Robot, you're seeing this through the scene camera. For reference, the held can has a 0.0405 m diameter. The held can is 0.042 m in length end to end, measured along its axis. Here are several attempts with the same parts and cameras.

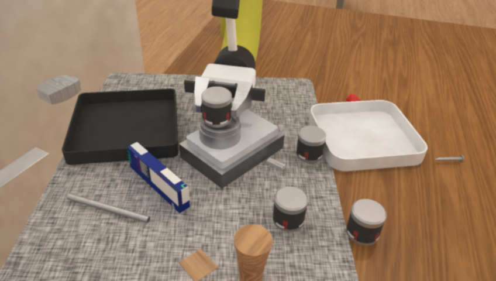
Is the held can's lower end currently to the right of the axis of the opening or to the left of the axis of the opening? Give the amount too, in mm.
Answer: Left, 4.1 mm
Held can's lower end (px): [217, 119]
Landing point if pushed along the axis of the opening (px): [217, 120]
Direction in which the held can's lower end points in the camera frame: [-0.03, 0.77, 0.64]
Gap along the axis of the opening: 2.5 mm

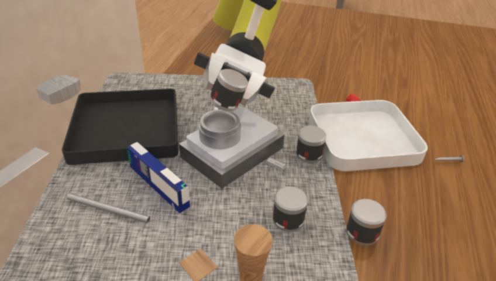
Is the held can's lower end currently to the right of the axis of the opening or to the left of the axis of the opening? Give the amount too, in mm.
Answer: Right, 4.3 mm
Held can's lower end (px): [222, 102]
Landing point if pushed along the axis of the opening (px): [223, 120]
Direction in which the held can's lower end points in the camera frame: [-0.39, 0.73, 0.57]
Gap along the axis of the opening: 29.3 mm

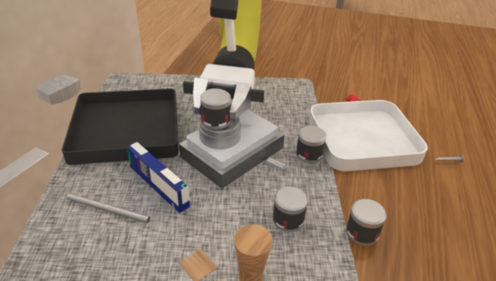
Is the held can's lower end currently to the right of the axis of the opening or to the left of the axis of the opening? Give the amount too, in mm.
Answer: Left, 6.1 mm
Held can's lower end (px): [215, 121]
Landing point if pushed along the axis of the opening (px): [215, 121]
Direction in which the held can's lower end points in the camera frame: [-0.05, 0.78, 0.62]
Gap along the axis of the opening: 0.4 mm

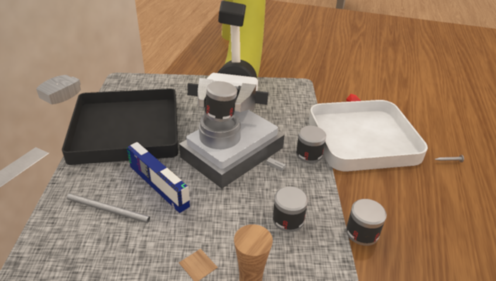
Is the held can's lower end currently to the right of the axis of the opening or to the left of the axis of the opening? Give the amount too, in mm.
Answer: Left, 1.3 mm
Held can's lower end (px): [219, 114]
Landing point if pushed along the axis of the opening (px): [219, 121]
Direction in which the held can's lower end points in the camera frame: [-0.14, 0.81, 0.57]
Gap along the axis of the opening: 10.8 mm

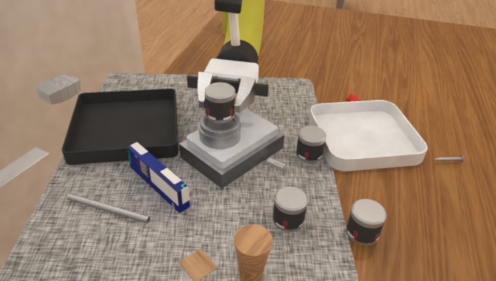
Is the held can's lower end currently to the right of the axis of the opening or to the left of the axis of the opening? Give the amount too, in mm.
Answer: Right, 0.3 mm
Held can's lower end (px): [220, 115]
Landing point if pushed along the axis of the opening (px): [220, 120]
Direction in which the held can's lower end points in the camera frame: [-0.04, 0.79, 0.62]
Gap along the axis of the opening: 7.9 mm
